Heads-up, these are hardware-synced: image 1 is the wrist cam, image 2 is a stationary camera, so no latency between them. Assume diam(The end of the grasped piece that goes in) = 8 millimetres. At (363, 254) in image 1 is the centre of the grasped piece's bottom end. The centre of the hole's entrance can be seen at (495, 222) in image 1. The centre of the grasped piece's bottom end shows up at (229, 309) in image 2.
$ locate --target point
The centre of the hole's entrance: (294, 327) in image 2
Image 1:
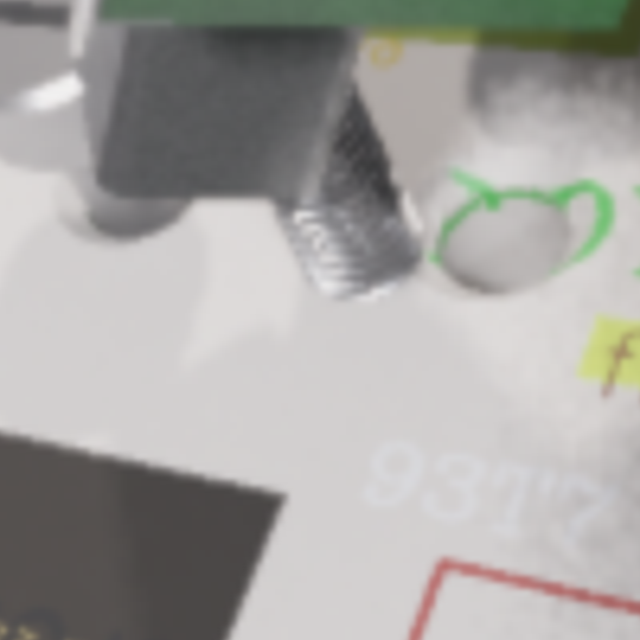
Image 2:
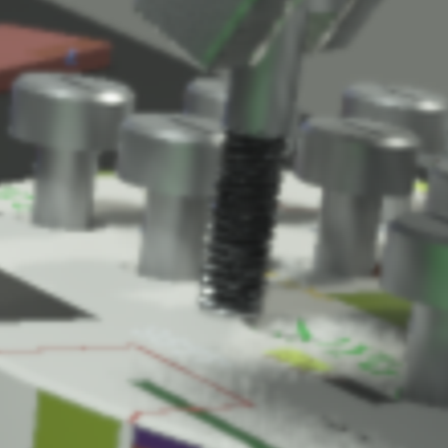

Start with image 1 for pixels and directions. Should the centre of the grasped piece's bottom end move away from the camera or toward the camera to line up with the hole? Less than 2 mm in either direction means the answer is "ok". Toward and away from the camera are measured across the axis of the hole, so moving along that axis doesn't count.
ok

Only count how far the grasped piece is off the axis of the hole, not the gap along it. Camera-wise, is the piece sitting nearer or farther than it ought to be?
farther
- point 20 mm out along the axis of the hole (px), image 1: (401, 17)
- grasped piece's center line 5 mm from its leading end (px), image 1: (341, 206)
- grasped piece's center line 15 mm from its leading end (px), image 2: (249, 179)
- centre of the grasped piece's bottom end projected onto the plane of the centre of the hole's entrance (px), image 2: (229, 311)
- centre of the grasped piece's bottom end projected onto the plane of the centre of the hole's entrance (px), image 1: (364, 256)

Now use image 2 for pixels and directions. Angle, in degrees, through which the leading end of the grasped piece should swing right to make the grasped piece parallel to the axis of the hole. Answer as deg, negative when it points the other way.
1

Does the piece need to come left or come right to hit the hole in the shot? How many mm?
Right, 7.4 mm
